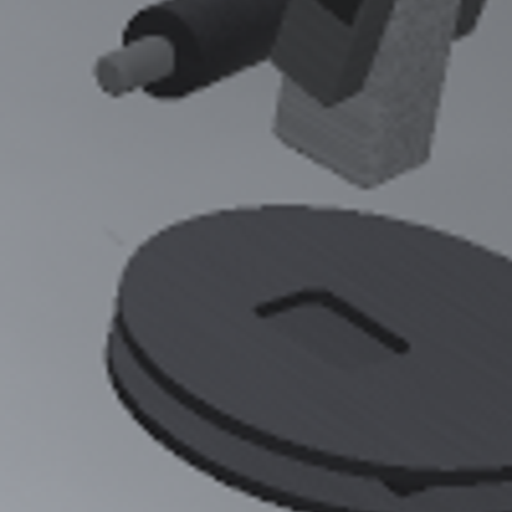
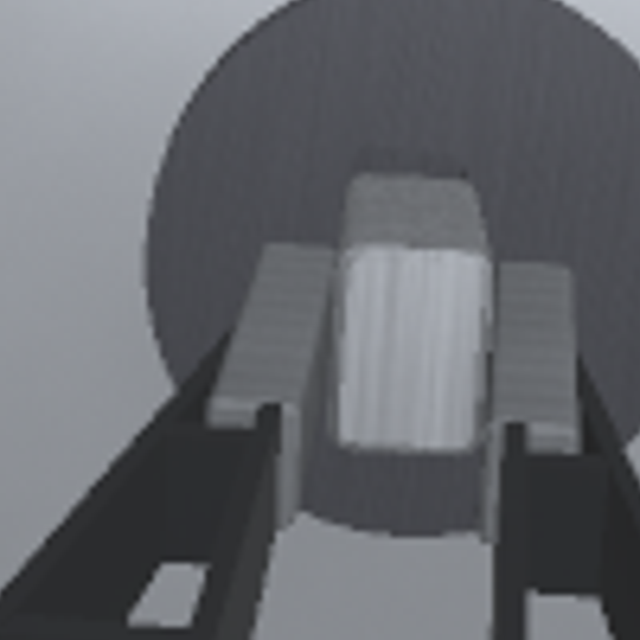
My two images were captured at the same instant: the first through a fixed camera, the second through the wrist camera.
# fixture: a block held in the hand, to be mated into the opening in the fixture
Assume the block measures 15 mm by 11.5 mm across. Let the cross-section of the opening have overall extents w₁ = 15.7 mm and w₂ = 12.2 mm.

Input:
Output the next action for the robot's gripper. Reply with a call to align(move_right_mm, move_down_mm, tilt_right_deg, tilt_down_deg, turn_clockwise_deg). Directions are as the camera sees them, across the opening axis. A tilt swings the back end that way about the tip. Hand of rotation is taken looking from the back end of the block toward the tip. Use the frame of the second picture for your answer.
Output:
align(1.2, 2.4, 4, 0, 4)
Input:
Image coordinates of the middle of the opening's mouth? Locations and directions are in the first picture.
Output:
(331, 328)
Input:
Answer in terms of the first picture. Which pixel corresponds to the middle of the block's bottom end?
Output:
(349, 151)
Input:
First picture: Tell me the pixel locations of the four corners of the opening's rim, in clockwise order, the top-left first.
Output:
(246, 308), (319, 284), (417, 348), (343, 373)
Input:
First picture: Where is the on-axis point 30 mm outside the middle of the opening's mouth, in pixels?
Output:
(387, 97)
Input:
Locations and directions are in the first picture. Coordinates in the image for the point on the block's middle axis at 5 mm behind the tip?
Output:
(356, 113)
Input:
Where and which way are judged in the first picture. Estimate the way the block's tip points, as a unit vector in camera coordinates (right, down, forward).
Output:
[-0.06, 0.83, 0.56]
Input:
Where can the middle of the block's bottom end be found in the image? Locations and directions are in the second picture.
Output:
(407, 259)
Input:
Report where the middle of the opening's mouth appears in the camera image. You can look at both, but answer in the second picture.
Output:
(399, 226)
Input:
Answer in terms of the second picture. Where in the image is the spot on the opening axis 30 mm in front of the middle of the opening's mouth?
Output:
(429, 311)
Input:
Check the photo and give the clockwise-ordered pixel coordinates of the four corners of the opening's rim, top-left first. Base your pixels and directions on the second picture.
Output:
(350, 142), (469, 156), (448, 309), (330, 296)
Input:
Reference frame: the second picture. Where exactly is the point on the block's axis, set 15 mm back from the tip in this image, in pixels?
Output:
(408, 308)
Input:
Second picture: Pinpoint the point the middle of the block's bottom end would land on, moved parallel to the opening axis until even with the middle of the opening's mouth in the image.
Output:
(387, 202)
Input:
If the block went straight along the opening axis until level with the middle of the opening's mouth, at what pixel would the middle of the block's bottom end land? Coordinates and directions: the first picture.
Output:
(308, 322)
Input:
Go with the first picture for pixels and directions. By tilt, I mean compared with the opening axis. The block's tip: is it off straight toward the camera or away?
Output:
Away, by 4°.
